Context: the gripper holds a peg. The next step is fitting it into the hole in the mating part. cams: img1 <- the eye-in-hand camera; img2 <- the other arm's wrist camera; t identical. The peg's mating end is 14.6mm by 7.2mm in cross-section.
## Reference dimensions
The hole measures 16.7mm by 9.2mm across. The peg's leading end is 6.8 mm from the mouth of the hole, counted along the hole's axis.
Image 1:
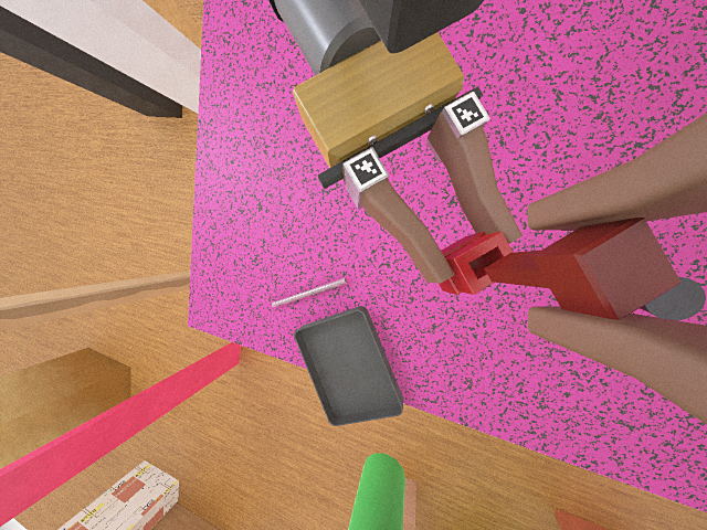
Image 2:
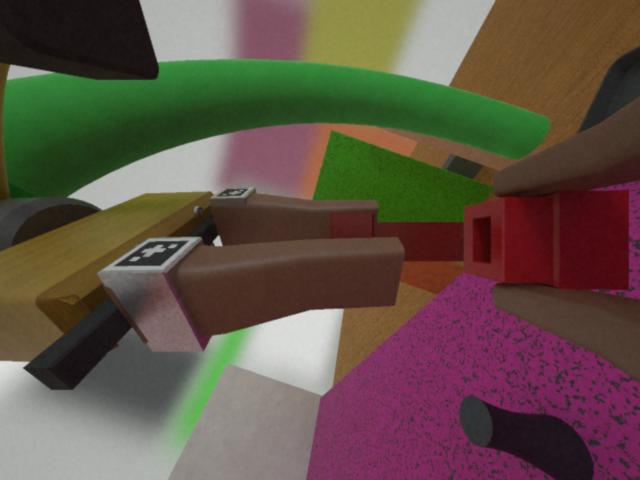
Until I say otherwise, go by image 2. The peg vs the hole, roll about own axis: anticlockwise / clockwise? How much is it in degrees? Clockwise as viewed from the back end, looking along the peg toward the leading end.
Anticlockwise, 1 degree
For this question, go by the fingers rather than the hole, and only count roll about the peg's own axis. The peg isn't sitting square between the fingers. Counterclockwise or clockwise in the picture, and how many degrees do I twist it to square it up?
Clockwise, 31°
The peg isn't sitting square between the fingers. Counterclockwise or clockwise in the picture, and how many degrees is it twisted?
Counterclockwise, 31°
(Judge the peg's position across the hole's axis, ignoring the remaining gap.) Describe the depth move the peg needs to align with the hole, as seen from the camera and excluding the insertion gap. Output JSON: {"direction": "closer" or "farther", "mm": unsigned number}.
{"direction": "closer", "mm": 3}
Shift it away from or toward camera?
Toward
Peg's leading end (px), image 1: (501, 267)
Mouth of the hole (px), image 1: (488, 262)
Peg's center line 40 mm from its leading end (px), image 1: (592, 268)
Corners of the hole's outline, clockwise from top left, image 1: (469, 263), (498, 246), (507, 262), (478, 279)
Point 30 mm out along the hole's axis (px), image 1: (538, 262)
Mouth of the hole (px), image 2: (480, 240)
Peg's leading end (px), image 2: (457, 241)
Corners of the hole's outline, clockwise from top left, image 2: (472, 218), (490, 216), (490, 263), (472, 261)
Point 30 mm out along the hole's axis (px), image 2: (398, 240)
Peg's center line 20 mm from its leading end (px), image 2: (404, 241)
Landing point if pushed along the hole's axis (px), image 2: (475, 241)
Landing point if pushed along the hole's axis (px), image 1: (492, 267)
